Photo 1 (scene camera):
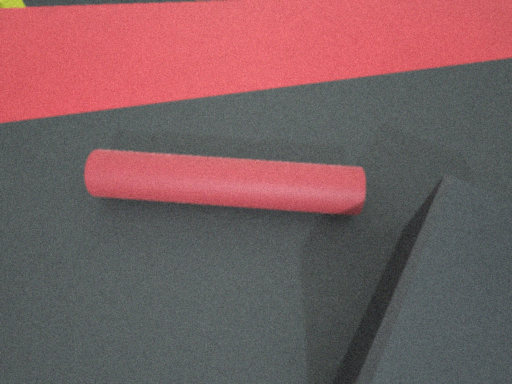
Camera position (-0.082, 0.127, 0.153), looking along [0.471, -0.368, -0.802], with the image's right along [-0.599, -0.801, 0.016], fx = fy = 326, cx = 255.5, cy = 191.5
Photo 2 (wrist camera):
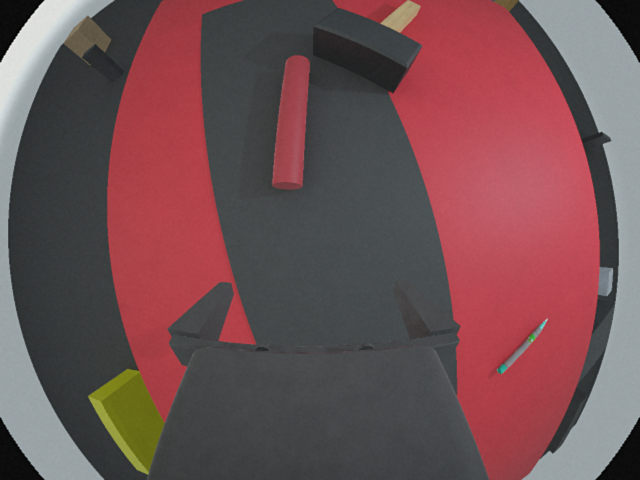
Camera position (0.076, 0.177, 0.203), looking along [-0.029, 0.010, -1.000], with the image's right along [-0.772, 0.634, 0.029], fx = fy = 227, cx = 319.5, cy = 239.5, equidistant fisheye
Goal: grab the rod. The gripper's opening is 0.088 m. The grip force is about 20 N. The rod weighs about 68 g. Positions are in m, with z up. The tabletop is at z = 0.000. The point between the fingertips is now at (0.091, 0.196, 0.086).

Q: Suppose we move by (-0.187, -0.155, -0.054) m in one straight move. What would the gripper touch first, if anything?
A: The mallet

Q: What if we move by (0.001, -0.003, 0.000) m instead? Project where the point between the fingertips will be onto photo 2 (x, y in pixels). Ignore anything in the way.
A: (309, 286)

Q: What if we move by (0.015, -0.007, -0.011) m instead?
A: (284, 292)

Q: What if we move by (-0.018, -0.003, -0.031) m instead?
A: (331, 259)

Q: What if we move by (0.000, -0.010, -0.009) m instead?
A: (302, 273)
